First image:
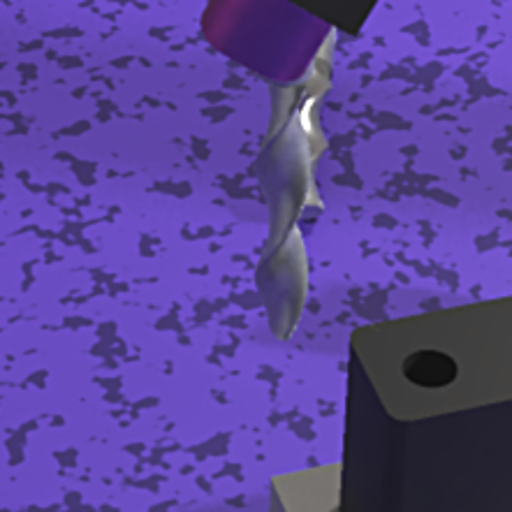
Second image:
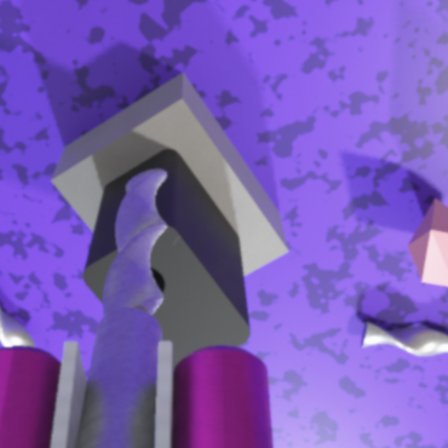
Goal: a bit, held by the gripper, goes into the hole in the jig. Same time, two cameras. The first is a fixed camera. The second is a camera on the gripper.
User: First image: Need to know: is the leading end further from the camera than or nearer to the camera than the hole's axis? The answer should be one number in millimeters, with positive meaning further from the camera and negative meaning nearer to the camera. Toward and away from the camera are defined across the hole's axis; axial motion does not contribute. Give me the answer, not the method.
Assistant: 7.2
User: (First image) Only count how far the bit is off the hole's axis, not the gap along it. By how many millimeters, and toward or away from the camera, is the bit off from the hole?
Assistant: 7.2 mm away from the camera.
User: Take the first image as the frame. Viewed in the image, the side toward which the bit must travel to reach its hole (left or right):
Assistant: Right
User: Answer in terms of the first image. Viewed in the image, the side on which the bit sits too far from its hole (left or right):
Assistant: Left
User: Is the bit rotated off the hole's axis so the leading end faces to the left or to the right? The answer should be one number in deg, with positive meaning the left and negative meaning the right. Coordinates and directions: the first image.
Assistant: -1
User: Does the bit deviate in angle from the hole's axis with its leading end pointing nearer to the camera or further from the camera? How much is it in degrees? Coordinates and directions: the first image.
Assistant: nearer, 1°
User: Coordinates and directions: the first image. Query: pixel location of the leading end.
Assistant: [280, 323]
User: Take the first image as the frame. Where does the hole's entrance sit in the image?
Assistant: [429, 368]
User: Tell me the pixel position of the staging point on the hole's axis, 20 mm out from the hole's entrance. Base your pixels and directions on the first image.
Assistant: [437, 289]
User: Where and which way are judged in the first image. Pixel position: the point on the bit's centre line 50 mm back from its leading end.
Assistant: [283, 112]
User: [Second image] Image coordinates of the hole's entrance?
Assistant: [143, 284]
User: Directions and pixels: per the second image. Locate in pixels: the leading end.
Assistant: [146, 181]
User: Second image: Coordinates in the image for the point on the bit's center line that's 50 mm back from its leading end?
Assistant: [132, 302]
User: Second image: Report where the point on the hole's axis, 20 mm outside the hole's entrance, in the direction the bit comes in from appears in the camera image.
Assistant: [138, 333]
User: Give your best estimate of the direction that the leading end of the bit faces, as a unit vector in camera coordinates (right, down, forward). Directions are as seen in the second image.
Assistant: [-0.01, -0.38, 0.92]
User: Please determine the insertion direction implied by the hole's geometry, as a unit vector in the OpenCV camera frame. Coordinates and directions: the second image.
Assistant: [0.00, -0.40, 0.92]
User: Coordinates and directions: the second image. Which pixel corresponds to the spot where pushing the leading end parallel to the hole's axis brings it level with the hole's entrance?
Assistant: [146, 176]
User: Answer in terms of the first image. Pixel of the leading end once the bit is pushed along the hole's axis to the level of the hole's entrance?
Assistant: [279, 333]
